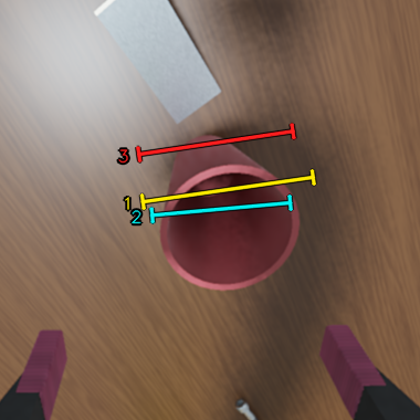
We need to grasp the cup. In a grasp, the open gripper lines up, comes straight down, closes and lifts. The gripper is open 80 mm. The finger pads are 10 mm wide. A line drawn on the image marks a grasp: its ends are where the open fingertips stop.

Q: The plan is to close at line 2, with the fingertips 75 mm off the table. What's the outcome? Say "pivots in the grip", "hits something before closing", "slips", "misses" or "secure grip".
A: secure grip
